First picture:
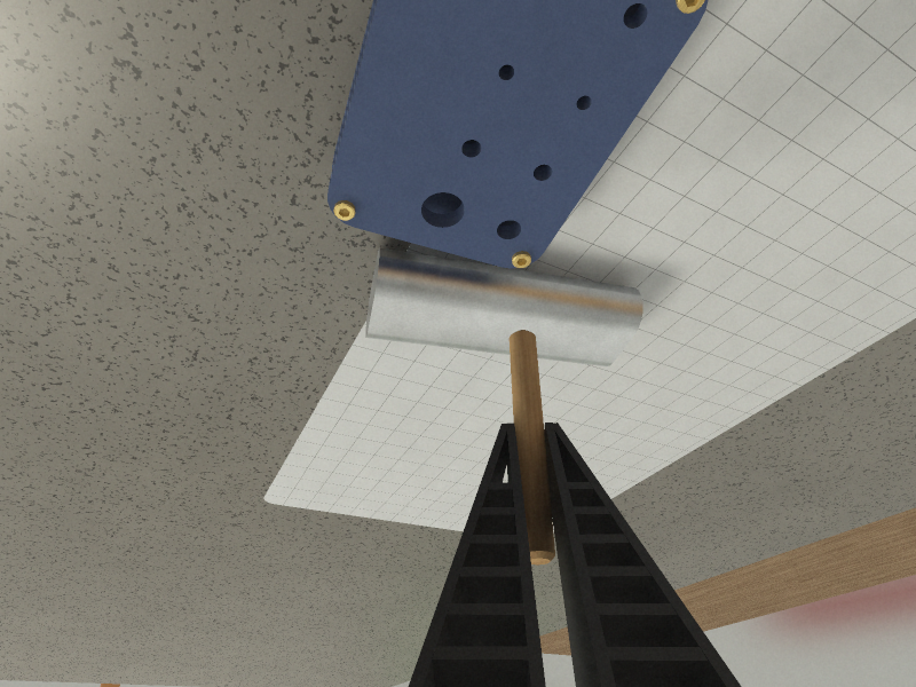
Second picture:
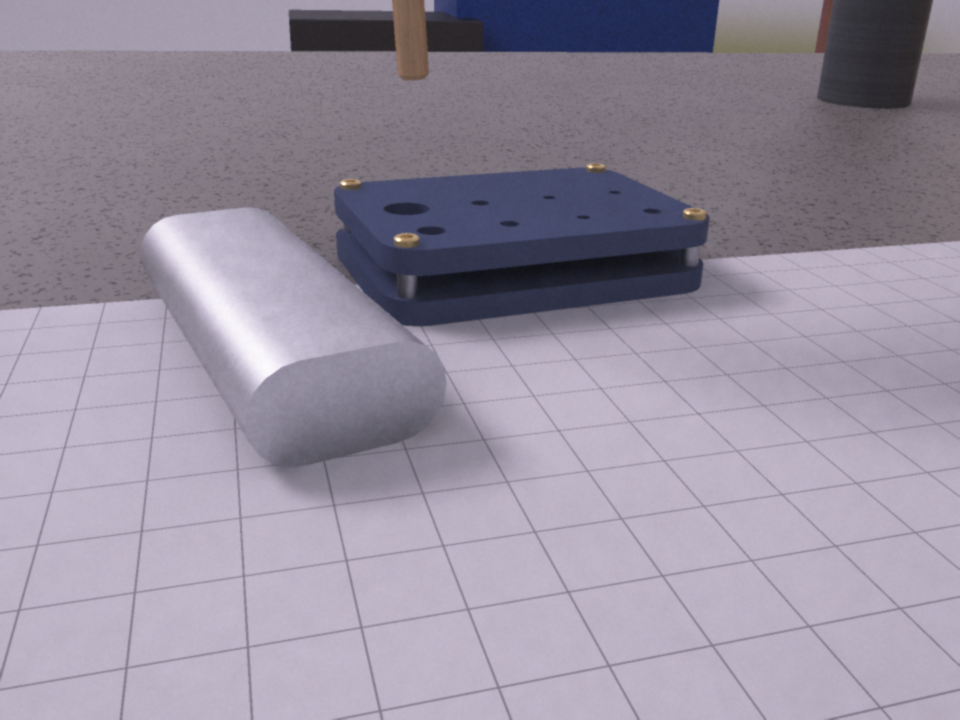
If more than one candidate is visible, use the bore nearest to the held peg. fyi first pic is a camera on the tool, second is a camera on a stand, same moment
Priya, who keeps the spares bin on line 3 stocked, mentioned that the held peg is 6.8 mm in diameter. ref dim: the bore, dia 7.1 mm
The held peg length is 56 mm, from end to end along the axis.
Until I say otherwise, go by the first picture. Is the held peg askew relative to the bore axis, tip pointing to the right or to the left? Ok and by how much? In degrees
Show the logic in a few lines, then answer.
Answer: Tip at [522, 335]
50 mm back along its center line: [536, 530]
If it were straight, that would be at [550, 526]
The difference has a component of 15.0 px to the left
At about 4.96 px/mm, that's 15.0 / 4.96 = 3.0 mm
Its rear end leans asin(3.0 / 50) = 3° that way, so its tip points to the right
Answer: 3 degrees right
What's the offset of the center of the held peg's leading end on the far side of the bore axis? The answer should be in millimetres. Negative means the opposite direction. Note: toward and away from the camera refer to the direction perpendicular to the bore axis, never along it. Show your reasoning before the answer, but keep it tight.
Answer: The first picture: tip at [522, 335], bore at [509, 229]
The second picture: tip at [413, 79], bore at [431, 230]
Let g be the gap along the axis, d the offset away from the first picture's camera, and s the offset to the right in the first picture
s ≈ -0.7 mm
In the first picture it looks 26.8 mm out along the axis: 0.65 g + 0.76 d = 26.8
In the second picture it looks 32.9 mm out along the axis: 0.96 g - 0.22 d - 0.18 s = 32.9
Solving: g = 35.3 mm, d = 5.1 mm
Answer: 5.1
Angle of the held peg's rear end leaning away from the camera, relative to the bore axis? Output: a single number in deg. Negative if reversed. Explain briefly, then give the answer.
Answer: If it were straight, the held peg would be seen about 51° from end-on
It's seen about 53° from end-on
Its rear end leans 53 - 51 = 2° further from the camera, so its tip points nearer to the camera
Answer: 2
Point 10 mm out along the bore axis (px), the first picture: [512, 253]
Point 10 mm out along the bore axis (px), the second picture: [431, 189]
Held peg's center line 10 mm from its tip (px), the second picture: [410, 30]
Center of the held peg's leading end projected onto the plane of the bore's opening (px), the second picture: [415, 234]
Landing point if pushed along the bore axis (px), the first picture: [508, 243]
